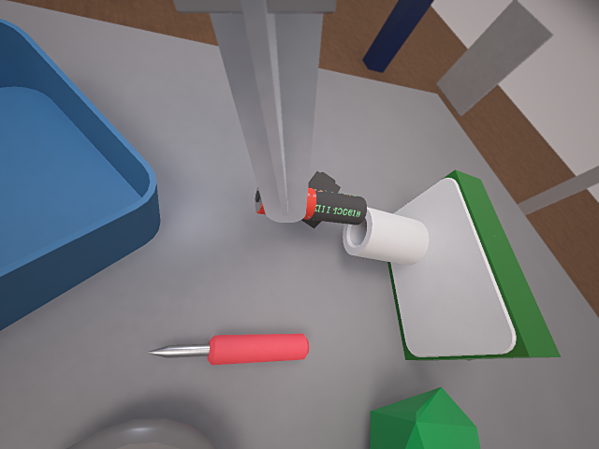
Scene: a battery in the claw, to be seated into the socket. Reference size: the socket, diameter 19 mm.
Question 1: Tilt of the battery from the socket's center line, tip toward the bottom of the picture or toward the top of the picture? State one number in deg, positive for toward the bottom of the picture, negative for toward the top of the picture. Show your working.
Tip at (358, 210)
50 mm back along its center line: (285, 200)
If it were straight, that would be at (284, 192)
The difference has a component of 7.9 px toward the bottom of the picture
At about 1.77 px/mm, that's 7.9 / 1.77 = 4.5 mm
Its tail end leans asin(4.5 / 50) = 5° that way, so its tip points toward the top of the picture
Answer: -5
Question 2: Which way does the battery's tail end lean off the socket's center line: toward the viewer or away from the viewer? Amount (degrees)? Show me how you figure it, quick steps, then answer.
If it were straight, the battery would be seen about 58° from end-on
It's seen about 54° from end-on
Its tail end leans 58 - 54 = 4° toward the viewer, so its tip points away from the viewer
Answer: Toward, 4 degrees
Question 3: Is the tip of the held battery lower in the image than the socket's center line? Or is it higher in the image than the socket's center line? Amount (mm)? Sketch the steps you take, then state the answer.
Tip at (358, 210), socket at (356, 230)
Gap along the axis ≈ 1.0 mm
Pushed straight in, it lands at (359, 211)
Its miss has a component of 19.6 px toward the top of the picture
Scale that way ≈ 1.57 px/mm
Offset = 19.6 / 1.57 = 12.5 mm
Answer: Higher, 12.5 mm
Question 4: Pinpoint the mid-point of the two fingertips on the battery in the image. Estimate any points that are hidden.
(287, 204)
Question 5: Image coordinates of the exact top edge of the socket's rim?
(359, 216)
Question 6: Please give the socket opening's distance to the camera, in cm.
16.5 cm
